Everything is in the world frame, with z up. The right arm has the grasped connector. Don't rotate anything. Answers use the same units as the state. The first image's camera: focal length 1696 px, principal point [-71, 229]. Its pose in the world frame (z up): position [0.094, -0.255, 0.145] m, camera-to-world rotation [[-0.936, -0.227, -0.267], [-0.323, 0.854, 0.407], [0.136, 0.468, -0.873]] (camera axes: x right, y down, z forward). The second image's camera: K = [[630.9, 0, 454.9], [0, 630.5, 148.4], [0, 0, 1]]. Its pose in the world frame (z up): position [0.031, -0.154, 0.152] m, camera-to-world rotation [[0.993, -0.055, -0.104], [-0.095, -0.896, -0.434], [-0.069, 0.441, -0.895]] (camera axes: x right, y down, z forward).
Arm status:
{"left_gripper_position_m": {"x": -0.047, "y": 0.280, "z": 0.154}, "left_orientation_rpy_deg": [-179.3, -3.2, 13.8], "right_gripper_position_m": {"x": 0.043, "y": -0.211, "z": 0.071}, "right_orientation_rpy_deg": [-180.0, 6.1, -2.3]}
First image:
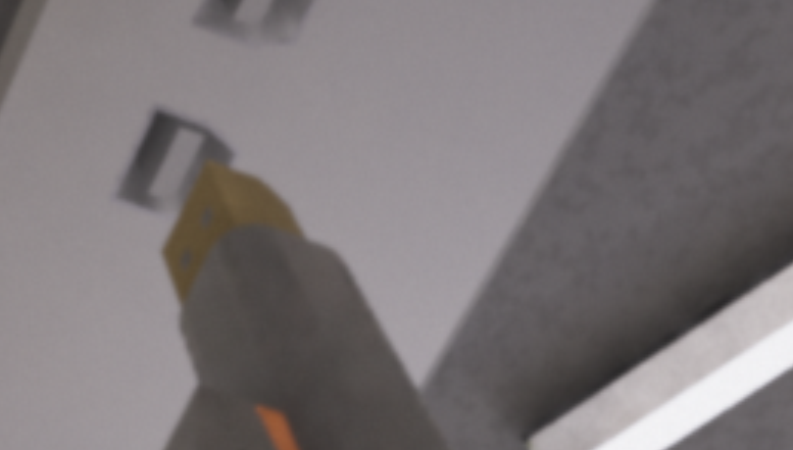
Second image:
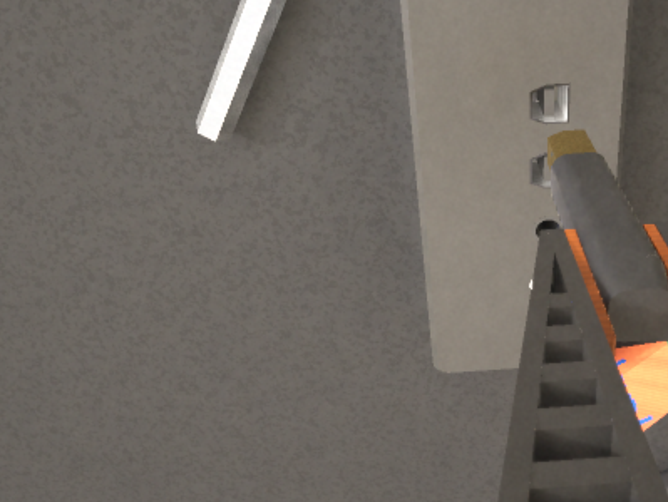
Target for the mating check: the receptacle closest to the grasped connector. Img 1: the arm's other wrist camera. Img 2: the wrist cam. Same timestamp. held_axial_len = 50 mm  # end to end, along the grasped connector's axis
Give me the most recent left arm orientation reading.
[-179.3, -3.2, 13.8]

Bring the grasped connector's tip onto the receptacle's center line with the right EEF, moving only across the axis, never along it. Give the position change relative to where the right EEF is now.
{"x": 0.000, "y": 0.003, "z": 0.000}
